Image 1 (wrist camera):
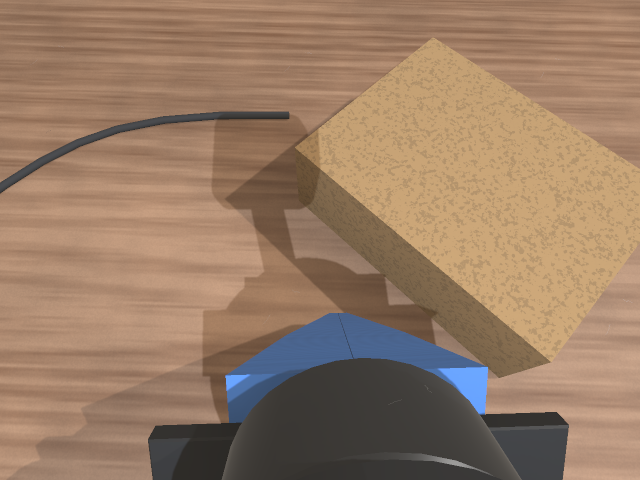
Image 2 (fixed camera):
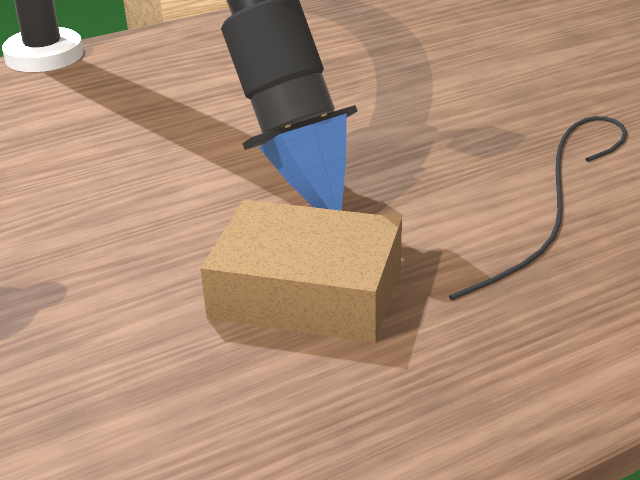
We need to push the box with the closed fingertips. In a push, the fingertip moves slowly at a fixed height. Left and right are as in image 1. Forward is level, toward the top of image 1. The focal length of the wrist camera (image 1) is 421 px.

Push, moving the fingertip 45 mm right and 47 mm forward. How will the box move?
It slides along with almost no turn.
